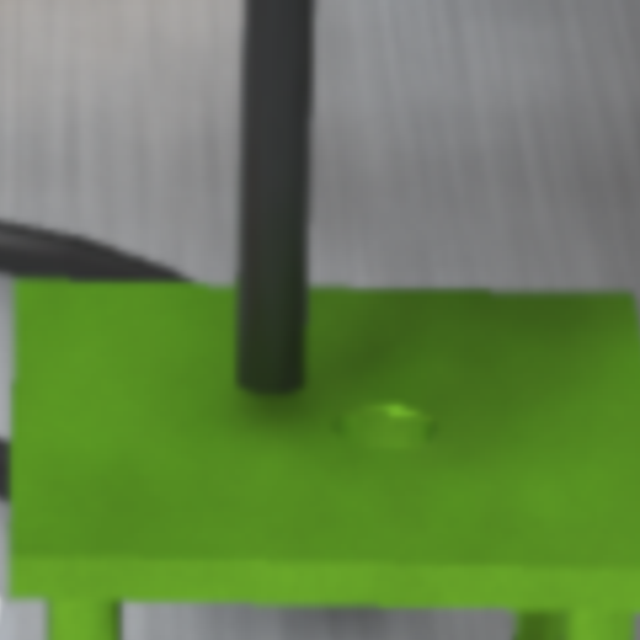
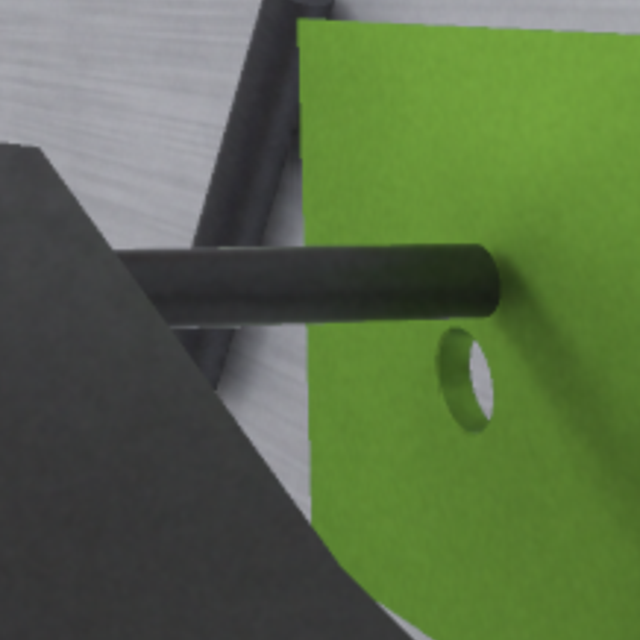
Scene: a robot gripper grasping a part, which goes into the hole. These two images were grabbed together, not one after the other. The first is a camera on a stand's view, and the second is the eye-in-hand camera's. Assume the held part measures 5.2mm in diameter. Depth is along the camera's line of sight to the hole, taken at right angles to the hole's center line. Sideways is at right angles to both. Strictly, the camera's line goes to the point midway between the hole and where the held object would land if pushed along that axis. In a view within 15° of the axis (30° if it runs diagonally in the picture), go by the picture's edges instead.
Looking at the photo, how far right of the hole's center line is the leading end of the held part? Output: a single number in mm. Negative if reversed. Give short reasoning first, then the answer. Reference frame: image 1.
Leading end at (270, 381), hole at (385, 427)
Gap along the axis ≈ 1.4 mm
Pushed straight in, it lands at (269, 399)
Its miss has a component of 117.1 px left
Scale that way ≈ 14.01 px/mm
Offset = 117.1 / 14.01 = 8.4 mm
Answer: -8.4

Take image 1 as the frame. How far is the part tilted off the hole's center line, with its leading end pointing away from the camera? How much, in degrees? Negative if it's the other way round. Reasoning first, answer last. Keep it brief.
If it were straight, the part would be seen about 68° from end-on
It's seen about 68° from end-on
Its rear end leans 68 - 68 = 0°
Answer: 0

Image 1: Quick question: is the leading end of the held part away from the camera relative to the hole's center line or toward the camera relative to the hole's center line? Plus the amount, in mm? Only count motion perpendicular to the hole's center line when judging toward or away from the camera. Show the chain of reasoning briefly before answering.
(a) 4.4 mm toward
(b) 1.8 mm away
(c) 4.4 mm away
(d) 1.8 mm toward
Image 1: leading end at (270, 381), hole at (385, 427)
Image 2: leading end at (479, 280), hole at (462, 380)
Let g be the gap along the axis, d the offset away from image 1's camera, and s the offset to the right in image 1
s ≈ -8.4 mm
In image 1 it looks 3.0 mm out along the axis: 0.93 g + 0.38 d = 3.0
In image 2 it looks -2.5 mm out along the axis: 0.83 g - 0.53 d + 0.16 s = -2.5
Solving: g = 1.4 mm, d = 4.4 mm
Answer: c

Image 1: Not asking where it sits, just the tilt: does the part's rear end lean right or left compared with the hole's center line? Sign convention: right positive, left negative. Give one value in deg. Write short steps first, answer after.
Leading end at (270, 381)
20 mm back along its center line: (276, 118)
If it were straight, that would be at (280, 118)
The difference has a component of 4.3 px left
At about 14.2 px/mm, that's 4.3 / 14.2 = 0.3 mm
Its rear end leans asin(0.3 / 20) = 1° that way, so its leading end points right
Answer: -1
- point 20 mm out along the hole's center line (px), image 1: (398, 163)
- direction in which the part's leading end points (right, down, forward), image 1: [0.01, 0.90, 0.43]
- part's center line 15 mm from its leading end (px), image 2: (305, 284)
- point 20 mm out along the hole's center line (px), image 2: (232, 396)
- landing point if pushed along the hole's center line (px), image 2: (495, 279)

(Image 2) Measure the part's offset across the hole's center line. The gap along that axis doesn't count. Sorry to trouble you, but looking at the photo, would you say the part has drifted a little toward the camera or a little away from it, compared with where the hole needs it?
toward
